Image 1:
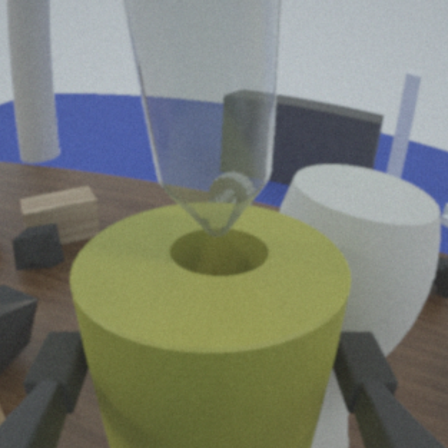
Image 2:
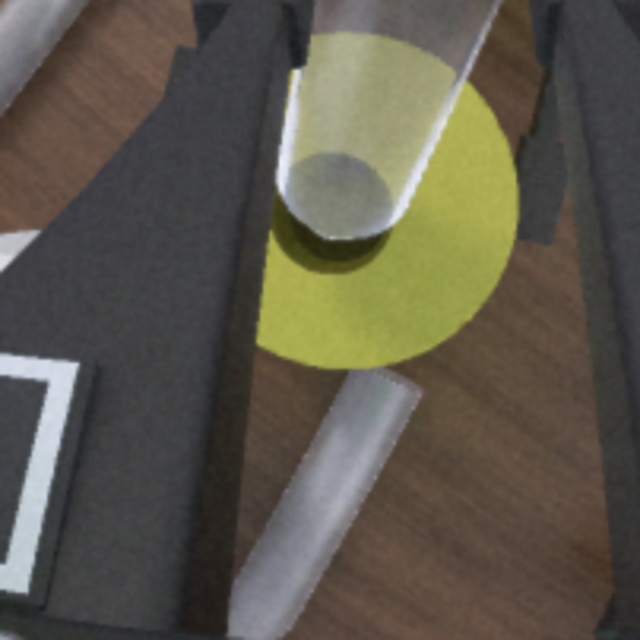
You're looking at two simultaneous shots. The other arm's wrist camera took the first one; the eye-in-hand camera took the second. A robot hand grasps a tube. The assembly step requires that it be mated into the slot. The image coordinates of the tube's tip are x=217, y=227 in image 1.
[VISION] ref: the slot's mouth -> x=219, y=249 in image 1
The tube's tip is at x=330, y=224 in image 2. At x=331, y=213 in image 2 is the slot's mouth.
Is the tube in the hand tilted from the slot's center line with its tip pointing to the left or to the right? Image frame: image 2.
Left

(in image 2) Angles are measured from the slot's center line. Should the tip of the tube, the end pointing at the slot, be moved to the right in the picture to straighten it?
Yes

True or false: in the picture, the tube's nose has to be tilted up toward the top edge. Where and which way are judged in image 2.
True

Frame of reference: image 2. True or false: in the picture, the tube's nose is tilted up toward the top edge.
False

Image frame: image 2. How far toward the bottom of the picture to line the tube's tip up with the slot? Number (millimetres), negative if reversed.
-1.9

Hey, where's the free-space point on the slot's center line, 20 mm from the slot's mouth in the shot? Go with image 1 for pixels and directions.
x=220, y=160

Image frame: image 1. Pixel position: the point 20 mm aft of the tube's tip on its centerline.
x=213, y=158

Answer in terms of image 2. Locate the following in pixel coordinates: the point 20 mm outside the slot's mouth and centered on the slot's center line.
x=326, y=213

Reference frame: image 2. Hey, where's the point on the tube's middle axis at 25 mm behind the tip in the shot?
x=352, y=155

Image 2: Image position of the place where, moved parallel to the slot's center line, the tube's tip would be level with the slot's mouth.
x=331, y=224

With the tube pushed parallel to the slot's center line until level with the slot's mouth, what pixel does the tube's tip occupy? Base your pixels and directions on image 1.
x=217, y=245
